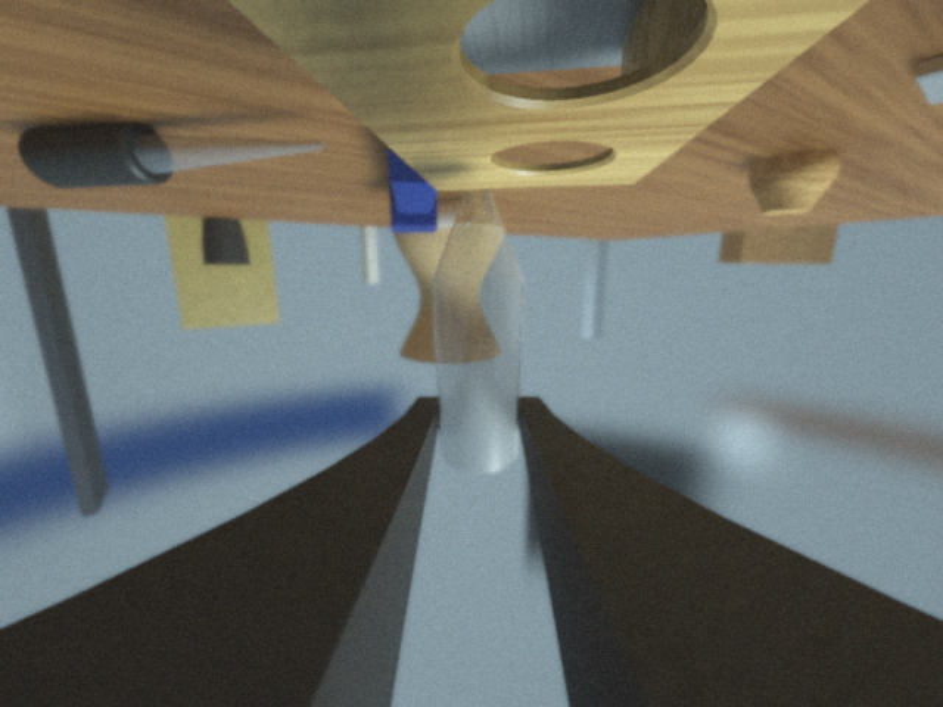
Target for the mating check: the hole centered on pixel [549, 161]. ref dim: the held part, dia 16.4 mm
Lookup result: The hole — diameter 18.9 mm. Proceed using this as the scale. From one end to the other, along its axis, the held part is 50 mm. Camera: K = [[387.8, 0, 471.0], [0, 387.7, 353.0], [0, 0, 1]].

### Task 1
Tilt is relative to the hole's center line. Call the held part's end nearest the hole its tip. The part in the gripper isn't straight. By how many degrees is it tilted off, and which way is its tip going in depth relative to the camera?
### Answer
9°, tip toward the camera
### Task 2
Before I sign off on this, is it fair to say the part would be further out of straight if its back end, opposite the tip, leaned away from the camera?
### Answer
Yes
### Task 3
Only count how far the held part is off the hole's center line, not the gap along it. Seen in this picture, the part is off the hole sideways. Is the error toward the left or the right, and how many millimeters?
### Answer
Toward the left, 11 mm
